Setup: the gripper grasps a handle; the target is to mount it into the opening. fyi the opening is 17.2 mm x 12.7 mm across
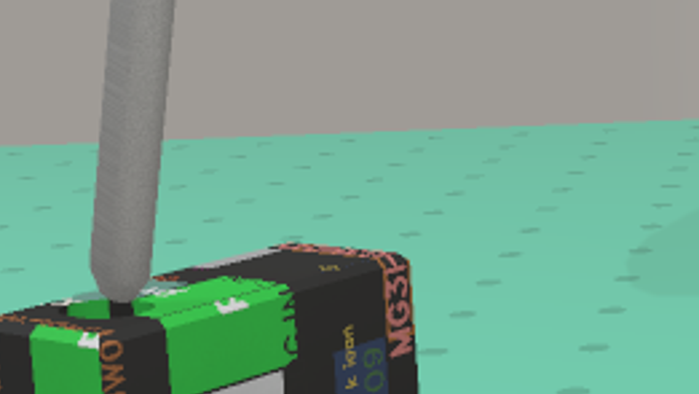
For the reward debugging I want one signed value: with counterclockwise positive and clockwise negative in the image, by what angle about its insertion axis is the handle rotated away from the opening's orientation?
-11°

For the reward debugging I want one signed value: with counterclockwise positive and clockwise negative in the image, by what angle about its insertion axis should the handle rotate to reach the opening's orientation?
11°

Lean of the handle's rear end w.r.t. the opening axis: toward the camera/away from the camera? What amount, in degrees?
toward, 11 deg

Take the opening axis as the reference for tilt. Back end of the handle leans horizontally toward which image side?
Right

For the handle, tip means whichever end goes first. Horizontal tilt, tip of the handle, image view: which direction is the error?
Left

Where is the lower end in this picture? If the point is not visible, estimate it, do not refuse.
(117, 294)

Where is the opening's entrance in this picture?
(106, 308)

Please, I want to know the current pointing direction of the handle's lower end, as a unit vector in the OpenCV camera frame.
[-0.15, 0.95, 0.28]

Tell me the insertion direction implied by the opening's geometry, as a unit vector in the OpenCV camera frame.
[0.05, 0.99, 0.14]

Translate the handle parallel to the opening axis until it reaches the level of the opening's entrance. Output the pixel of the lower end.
(118, 308)

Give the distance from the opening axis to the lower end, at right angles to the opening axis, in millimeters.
2.1 mm
